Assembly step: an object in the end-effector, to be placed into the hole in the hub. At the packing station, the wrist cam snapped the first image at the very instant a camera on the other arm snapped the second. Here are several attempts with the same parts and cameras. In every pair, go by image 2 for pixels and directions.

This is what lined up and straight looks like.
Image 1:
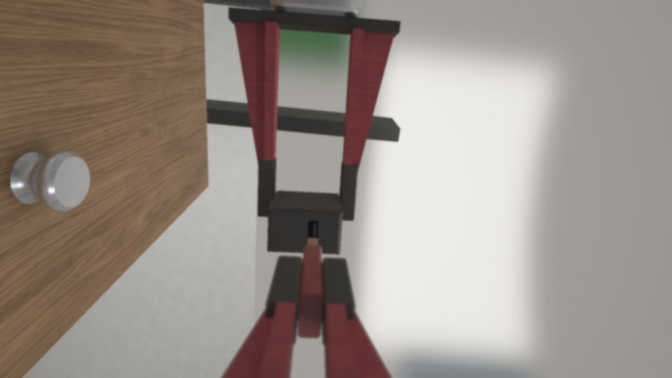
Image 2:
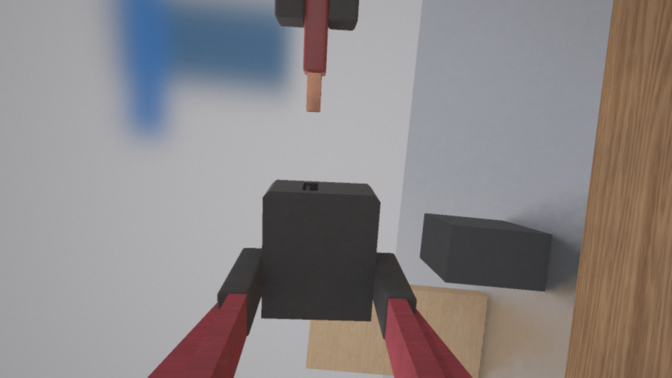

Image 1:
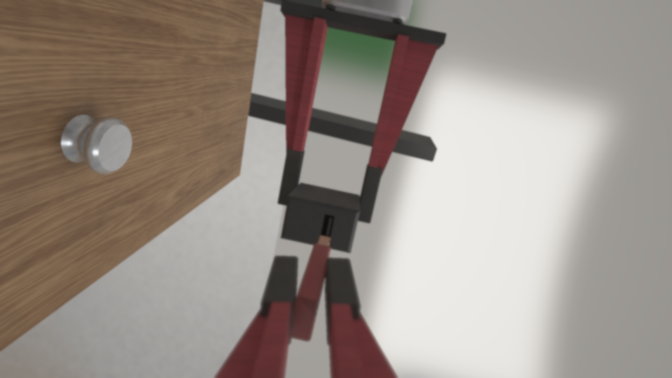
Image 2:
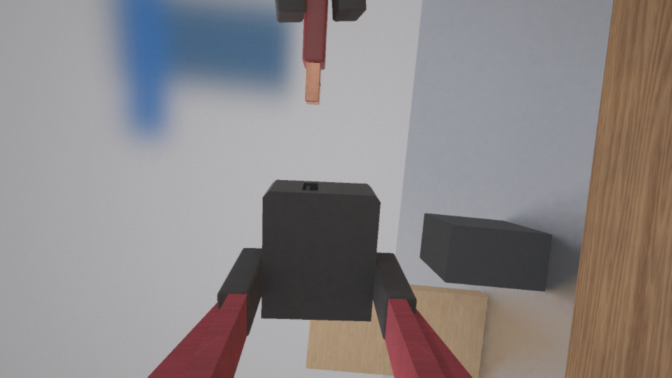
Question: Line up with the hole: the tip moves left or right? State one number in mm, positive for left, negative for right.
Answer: -0.4
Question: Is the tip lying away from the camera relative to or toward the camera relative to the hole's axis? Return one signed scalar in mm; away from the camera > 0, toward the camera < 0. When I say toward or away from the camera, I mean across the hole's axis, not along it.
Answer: 1.7
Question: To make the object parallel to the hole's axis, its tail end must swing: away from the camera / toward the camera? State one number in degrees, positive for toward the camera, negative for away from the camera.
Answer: 4

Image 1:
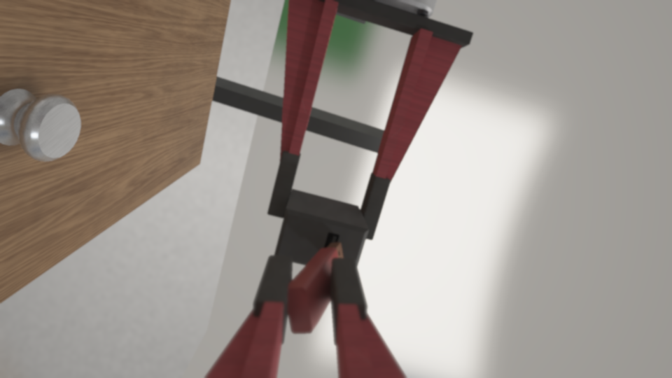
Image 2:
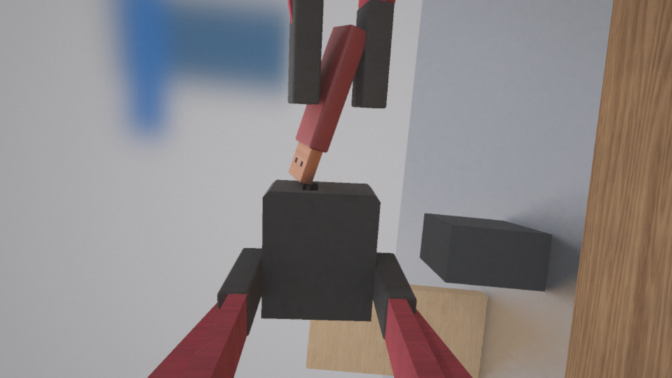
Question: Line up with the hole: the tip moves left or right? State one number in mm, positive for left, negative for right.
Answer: -3.9
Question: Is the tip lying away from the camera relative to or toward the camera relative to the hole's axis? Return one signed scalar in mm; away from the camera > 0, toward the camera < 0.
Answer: 2.5
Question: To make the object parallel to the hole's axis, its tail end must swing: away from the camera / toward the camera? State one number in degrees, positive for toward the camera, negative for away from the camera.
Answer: 0

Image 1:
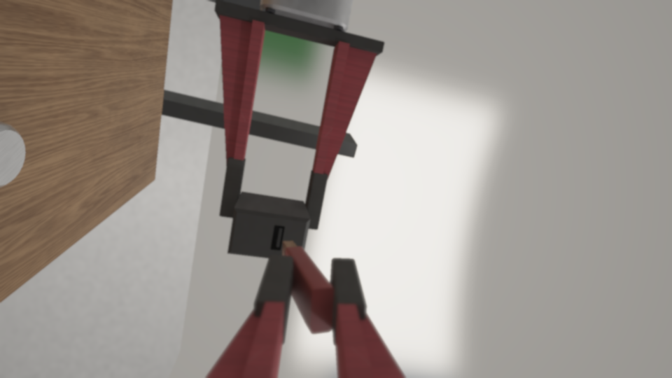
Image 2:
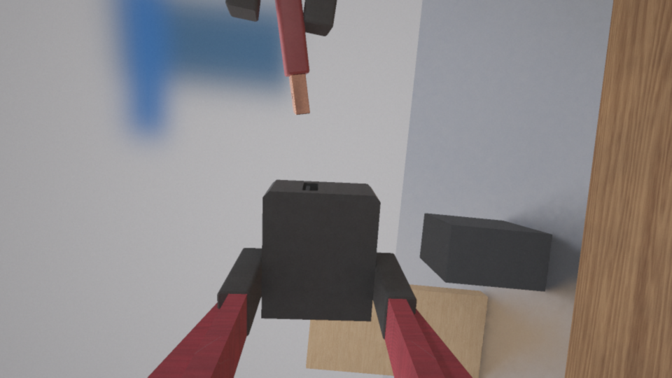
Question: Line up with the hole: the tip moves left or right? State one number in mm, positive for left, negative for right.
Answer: -3.8
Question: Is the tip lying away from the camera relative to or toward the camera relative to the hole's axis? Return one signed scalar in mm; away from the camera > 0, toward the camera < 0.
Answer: -1.0
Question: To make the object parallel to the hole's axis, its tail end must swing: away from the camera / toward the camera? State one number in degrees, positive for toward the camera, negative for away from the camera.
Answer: -3
